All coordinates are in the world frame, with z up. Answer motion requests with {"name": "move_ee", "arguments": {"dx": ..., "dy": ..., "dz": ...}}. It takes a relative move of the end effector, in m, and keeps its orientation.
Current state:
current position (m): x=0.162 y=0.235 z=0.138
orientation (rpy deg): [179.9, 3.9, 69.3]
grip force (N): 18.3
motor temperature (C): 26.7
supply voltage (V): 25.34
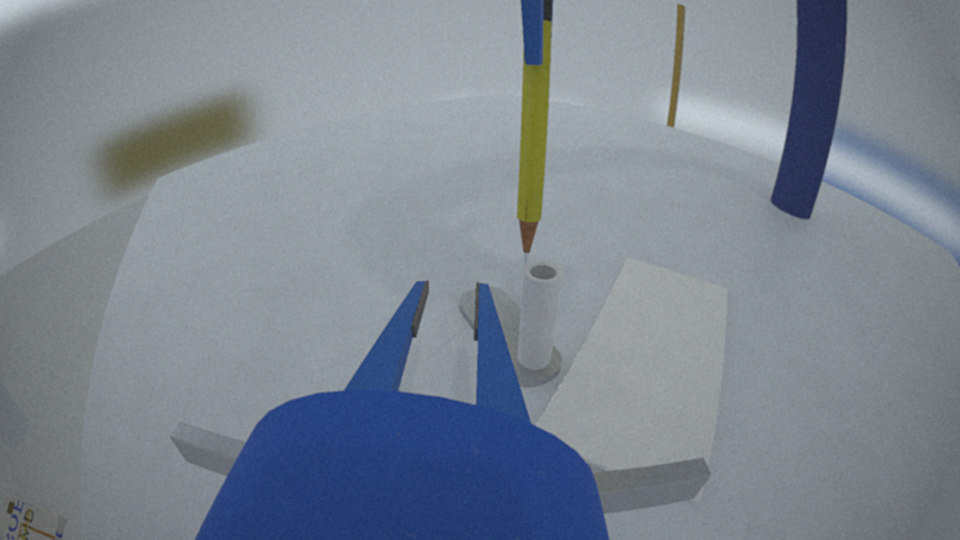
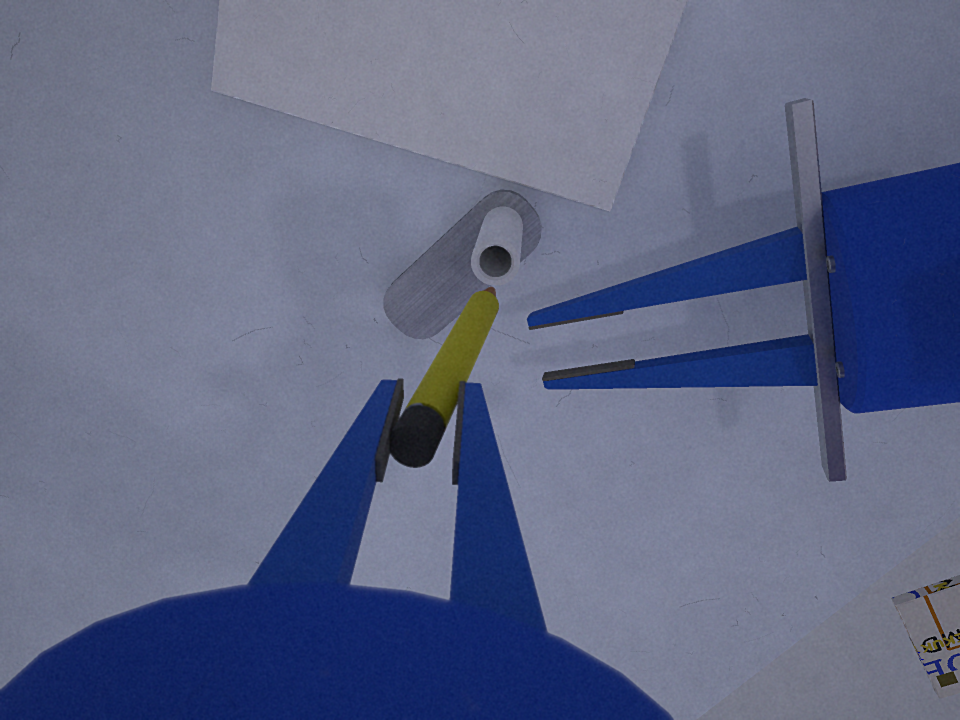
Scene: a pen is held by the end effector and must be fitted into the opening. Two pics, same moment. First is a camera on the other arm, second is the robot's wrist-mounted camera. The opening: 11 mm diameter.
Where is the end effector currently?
x=0.162 y=0.235 z=0.138
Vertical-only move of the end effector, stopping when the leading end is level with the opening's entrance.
{"name": "move_ee", "arguments": {"dx": 0.000, "dy": 0.000, "dz": -0.002}}
